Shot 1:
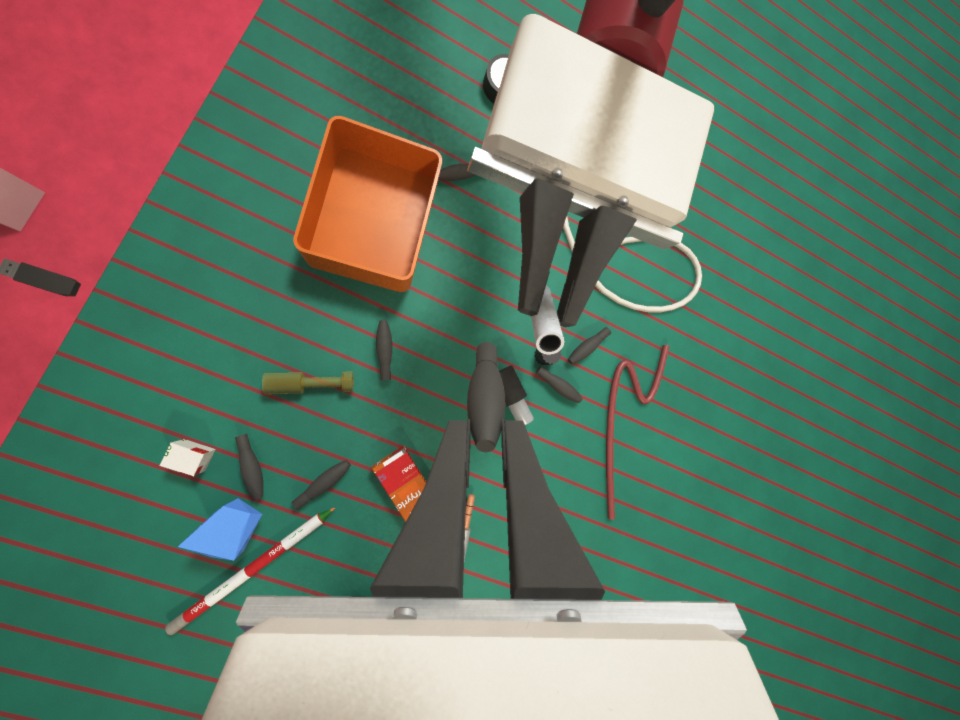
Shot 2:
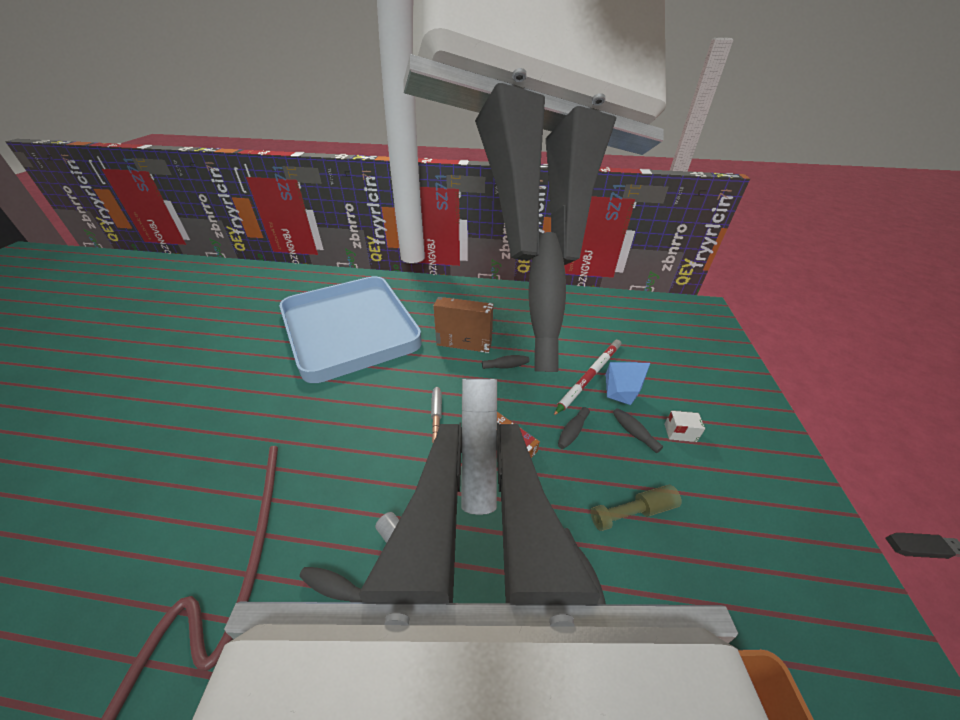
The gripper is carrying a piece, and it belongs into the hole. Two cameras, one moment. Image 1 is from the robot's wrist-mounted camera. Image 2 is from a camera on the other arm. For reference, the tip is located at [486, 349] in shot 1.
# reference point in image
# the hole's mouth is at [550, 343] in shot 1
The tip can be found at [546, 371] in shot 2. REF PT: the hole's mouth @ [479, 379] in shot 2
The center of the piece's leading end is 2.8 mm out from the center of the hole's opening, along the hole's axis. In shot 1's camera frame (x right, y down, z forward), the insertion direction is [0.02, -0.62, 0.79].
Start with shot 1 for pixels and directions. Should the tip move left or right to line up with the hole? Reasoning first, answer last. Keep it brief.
Tip at [486, 349], hole at [550, 343]
Gap along the axis ≈ 2.8 mm
Pushed straight in, it lands at [486, 346]
Its miss has a component of 63.5 px left
Scale that way ≈ 2.28 px/mm
Offset = 63.5 / 2.28 = 27.9 mm
=> right
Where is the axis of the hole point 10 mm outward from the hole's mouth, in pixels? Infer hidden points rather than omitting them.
[553, 357]
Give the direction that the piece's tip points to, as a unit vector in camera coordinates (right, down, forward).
[0.03, -0.61, 0.79]
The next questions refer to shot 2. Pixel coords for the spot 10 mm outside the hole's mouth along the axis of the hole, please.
[479, 351]
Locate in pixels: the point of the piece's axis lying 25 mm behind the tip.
[547, 306]
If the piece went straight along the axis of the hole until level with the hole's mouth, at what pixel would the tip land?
[546, 379]
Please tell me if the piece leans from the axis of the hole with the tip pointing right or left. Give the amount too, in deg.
1 degree left
